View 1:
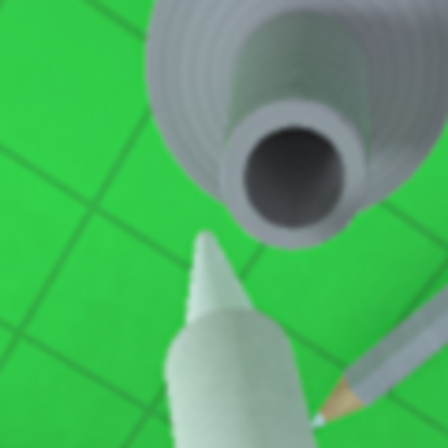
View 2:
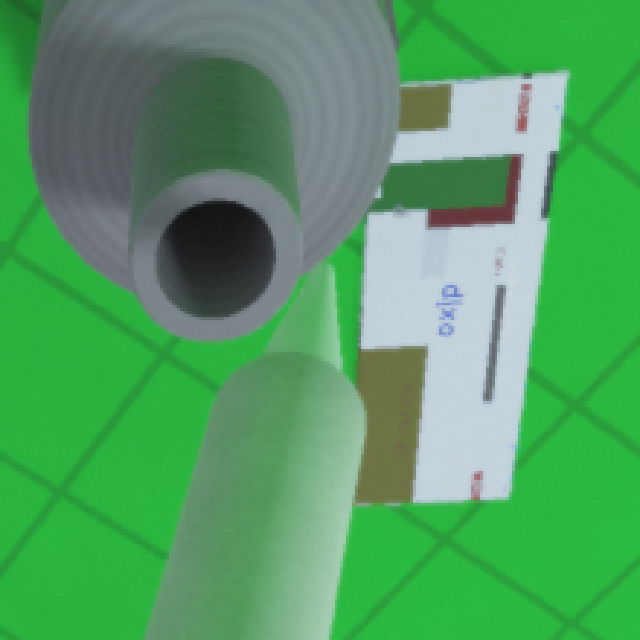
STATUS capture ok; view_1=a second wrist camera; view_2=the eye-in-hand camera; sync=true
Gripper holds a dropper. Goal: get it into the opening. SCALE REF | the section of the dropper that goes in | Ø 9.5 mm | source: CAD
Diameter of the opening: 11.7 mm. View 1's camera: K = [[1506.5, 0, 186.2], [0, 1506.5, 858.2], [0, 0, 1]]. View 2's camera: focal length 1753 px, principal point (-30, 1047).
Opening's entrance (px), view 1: (294, 178)
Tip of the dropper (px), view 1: (205, 239)
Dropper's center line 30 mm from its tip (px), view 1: (231, 378)
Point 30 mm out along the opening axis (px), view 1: (284, 307)
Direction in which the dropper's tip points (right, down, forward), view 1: [-0.08, -0.73, 0.68]
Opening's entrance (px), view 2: (215, 260)
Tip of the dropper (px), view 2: (323, 271)
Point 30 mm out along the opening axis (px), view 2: (219, 418)
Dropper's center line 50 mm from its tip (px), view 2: (251, 576)
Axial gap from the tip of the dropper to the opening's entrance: 8.9 mm
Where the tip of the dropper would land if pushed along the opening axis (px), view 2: (318, 229)
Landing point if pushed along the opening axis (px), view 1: (210, 204)

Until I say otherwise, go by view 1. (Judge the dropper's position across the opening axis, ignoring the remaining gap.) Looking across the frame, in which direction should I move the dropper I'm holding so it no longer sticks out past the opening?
To the right.

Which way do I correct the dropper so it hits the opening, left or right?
right

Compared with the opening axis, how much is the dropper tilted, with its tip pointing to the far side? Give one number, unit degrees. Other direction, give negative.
1.0

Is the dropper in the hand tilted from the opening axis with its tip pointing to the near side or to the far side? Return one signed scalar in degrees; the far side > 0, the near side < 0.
1.0

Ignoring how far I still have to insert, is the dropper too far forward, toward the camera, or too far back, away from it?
It's too far back.

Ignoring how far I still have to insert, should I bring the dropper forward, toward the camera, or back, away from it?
I should bring it forward.

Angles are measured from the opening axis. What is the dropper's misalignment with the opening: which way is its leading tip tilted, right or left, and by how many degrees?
Left, 8.9 degrees

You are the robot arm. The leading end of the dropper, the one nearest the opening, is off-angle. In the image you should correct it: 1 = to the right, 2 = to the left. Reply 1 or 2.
1
